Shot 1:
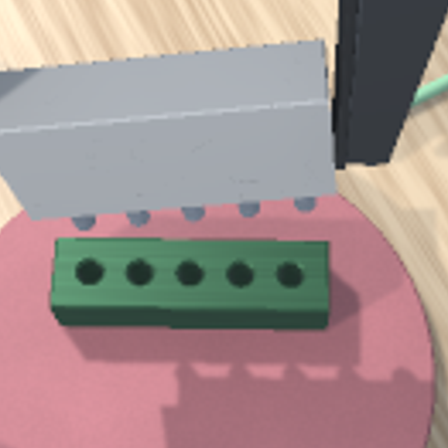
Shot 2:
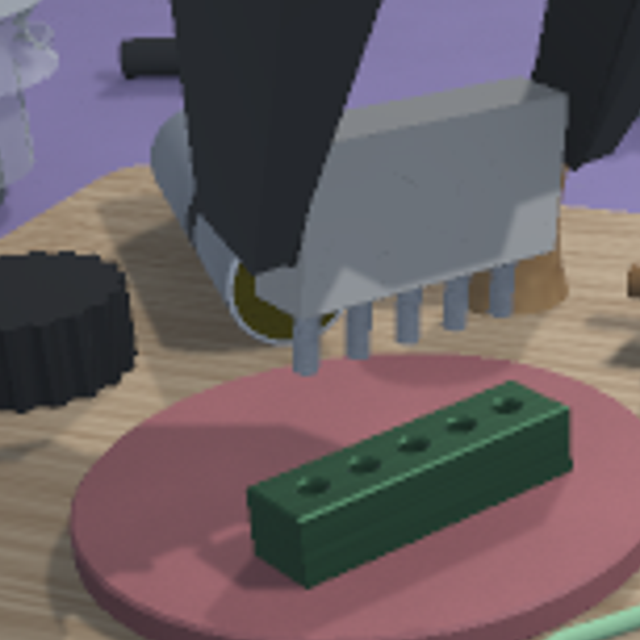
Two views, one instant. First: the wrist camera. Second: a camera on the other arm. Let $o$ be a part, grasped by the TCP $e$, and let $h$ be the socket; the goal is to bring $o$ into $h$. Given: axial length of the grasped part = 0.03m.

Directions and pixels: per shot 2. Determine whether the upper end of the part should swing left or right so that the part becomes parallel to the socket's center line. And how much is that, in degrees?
Left, 7 degrees
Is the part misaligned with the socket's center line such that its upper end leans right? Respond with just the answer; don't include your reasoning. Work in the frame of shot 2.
Yes
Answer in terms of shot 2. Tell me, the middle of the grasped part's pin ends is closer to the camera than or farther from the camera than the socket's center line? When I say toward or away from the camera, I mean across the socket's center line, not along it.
Closer
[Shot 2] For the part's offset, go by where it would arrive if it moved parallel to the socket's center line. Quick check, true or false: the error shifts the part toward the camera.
True
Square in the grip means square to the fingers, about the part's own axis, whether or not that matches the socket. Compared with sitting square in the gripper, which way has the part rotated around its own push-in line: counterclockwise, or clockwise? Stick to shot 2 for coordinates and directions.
It has rotated counterclockwise, by 3 degrees.
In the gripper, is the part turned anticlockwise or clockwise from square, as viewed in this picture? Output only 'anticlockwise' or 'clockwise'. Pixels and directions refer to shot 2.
anticlockwise
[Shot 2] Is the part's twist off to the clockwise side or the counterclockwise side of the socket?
counterclockwise
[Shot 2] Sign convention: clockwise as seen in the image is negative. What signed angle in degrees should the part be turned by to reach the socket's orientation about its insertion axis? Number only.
-3
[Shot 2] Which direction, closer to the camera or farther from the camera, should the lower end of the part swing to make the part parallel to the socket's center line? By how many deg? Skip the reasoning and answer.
0 degrees
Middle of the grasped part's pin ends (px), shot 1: (194, 212)
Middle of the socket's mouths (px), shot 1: (190, 273)
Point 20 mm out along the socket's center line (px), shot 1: (179, 221)
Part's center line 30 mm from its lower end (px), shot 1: (149, 86)
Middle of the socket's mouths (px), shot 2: (412, 444)
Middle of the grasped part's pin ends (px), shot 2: (406, 340)
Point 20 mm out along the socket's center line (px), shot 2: (400, 304)
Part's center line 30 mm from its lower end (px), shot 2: (419, 110)
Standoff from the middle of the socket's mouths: 16.5 mm
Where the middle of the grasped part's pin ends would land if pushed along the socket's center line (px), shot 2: (416, 456)
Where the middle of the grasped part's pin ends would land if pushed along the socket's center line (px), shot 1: (201, 255)
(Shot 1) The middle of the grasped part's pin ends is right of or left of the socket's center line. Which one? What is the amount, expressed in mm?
Right, 2.2 mm
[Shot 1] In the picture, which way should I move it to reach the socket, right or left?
left
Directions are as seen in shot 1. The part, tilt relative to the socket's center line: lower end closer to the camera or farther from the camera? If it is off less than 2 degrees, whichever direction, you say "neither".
Closer
